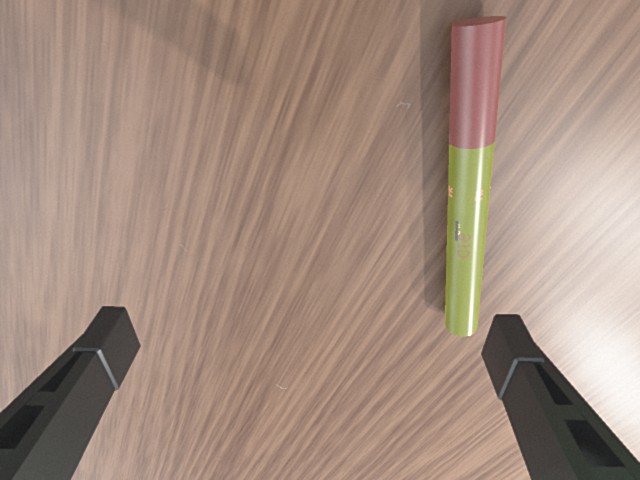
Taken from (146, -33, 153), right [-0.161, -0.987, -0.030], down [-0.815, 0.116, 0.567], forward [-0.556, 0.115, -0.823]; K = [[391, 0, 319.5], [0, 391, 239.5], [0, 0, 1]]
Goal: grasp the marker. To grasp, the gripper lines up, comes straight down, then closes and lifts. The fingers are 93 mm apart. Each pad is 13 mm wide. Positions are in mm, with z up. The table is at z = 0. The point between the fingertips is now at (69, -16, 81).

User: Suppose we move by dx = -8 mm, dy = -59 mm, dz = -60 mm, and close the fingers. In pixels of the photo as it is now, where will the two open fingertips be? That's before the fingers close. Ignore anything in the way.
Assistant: (349, 211) and (593, 214)

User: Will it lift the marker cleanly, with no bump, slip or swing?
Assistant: No.

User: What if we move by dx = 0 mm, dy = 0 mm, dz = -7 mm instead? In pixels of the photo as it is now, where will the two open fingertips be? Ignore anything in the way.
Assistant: (144, 309) and (478, 315)

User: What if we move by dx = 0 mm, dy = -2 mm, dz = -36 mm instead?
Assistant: (184, 247) and (458, 251)

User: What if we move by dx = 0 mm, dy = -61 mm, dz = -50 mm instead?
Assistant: (355, 205) and (623, 209)

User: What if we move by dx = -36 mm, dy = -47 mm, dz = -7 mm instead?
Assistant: (329, 373) and (626, 380)
